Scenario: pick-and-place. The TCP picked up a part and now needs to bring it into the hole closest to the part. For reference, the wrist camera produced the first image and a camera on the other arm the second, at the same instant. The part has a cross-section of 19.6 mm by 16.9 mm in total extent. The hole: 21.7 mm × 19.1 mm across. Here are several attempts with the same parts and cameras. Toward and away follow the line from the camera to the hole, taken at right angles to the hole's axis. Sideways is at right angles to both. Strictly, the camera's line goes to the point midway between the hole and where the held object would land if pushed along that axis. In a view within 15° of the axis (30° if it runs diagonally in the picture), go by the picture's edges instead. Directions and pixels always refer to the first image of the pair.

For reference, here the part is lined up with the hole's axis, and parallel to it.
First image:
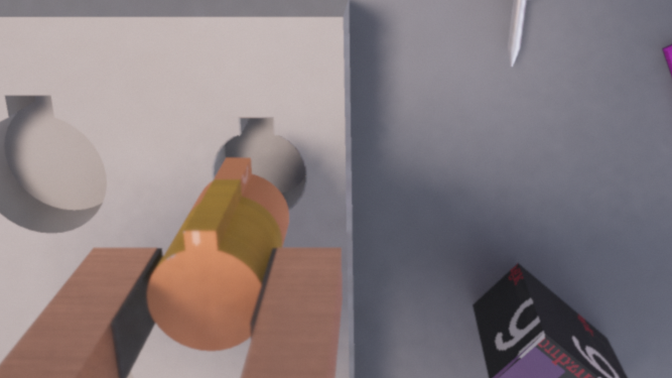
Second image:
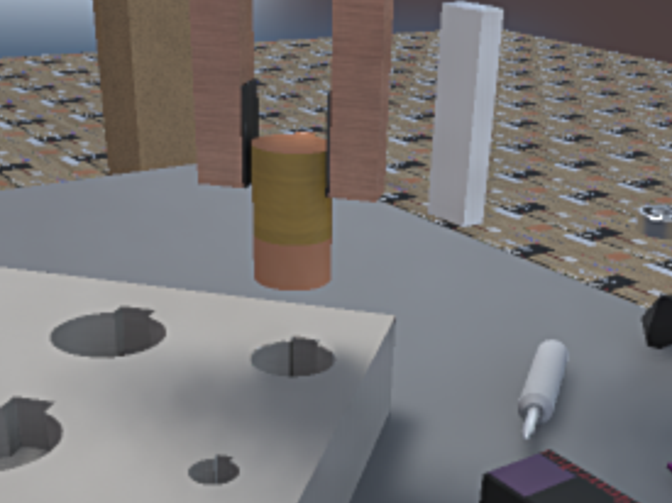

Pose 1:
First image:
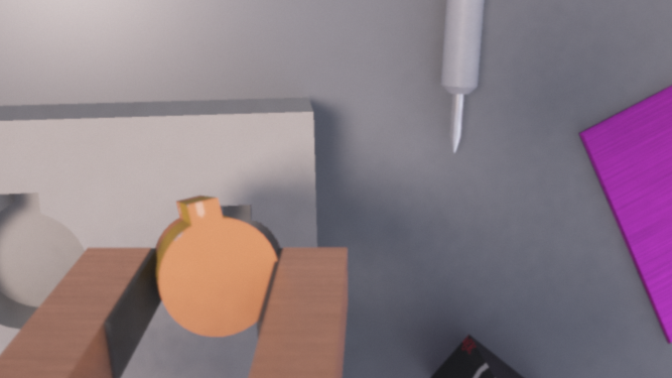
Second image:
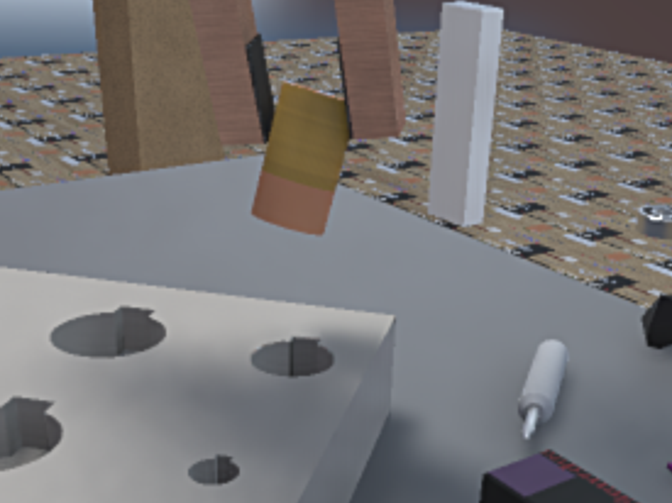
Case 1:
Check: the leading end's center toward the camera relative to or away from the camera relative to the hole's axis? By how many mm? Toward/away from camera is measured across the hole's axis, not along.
8.9 mm toward
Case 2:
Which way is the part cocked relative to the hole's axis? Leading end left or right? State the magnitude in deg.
7.7° left
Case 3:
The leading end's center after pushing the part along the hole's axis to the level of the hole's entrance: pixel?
(215, 215)
